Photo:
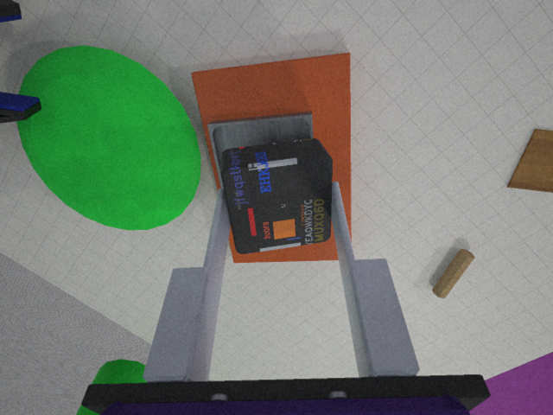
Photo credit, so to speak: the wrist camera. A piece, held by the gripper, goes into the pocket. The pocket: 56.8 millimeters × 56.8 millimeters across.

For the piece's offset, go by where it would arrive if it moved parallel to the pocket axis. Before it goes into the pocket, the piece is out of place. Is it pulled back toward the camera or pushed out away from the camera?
Pushed out
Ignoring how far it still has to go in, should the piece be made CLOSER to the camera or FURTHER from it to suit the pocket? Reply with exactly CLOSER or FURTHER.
CLOSER
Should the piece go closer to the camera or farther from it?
Closer
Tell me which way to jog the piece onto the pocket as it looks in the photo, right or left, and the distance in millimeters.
Left, 8.5 millimeters
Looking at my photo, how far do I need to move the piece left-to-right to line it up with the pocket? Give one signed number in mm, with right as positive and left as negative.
-8.5 mm
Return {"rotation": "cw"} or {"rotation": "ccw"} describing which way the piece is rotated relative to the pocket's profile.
{"rotation": "cw"}
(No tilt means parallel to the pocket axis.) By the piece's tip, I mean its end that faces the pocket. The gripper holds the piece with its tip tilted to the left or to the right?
The tip is tilted to the left.
